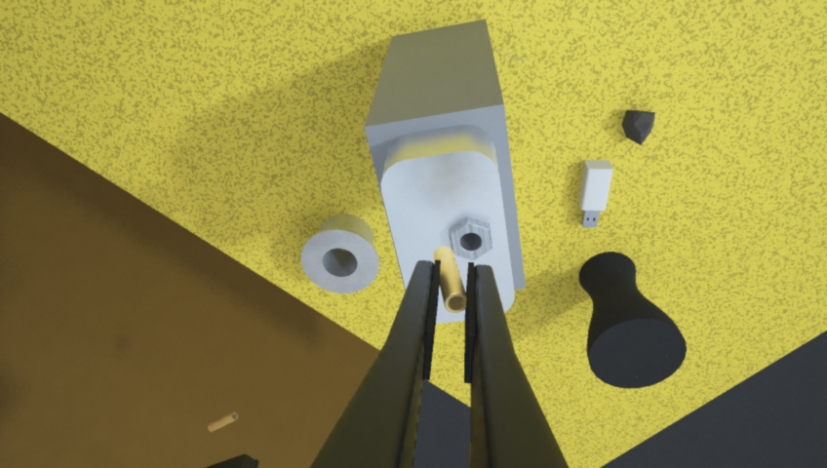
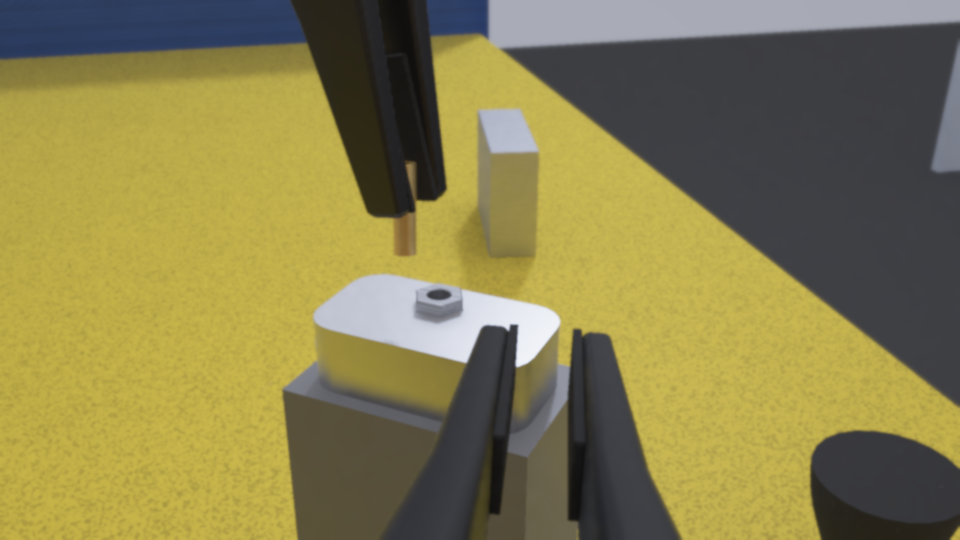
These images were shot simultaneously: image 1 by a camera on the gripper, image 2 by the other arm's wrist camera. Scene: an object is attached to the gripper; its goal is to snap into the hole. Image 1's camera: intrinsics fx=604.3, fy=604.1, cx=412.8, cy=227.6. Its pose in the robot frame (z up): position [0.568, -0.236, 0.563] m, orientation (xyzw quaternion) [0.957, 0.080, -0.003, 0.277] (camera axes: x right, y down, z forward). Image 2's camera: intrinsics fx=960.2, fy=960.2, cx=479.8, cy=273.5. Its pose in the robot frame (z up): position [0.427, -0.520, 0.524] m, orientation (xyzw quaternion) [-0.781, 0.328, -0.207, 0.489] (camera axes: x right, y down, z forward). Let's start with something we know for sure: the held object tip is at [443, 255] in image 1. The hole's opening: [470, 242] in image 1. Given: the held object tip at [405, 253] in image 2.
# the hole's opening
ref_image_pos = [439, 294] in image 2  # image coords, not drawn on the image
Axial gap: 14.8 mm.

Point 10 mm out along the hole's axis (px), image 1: [471, 260]
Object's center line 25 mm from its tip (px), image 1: [456, 302]
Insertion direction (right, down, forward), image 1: [0.05, -0.53, 0.85]
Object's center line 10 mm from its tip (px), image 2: [404, 218]
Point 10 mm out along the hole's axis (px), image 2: [438, 262]
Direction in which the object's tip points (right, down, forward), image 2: [-0.01, 0.96, 0.28]
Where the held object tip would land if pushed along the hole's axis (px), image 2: [406, 301]
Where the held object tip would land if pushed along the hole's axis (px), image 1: [443, 229]

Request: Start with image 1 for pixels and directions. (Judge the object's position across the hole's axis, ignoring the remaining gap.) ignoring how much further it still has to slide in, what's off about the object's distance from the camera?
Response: it's too close

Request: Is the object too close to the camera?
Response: Yes.

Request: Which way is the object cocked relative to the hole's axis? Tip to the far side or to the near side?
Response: Far side

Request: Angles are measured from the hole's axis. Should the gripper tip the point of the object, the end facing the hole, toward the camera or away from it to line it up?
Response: Toward the camera

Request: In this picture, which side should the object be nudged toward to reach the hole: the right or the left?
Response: It should be nudged toward the right.

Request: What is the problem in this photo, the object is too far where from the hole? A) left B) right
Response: A

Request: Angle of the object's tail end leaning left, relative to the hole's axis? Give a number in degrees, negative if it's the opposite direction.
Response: -8

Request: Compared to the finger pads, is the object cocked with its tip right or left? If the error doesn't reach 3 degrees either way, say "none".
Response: Left

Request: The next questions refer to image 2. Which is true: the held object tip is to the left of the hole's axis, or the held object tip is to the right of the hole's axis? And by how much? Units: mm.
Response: Left, 9 mm

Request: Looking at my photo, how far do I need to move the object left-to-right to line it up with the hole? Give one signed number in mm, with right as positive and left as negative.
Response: +9 mm
